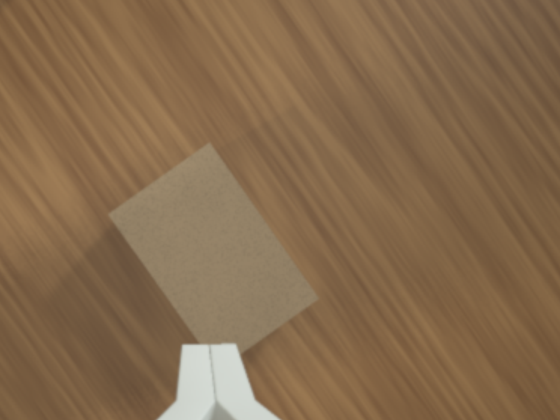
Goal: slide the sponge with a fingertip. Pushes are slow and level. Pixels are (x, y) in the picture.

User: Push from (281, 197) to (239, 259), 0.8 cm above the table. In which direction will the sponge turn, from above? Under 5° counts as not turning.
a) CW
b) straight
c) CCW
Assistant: a
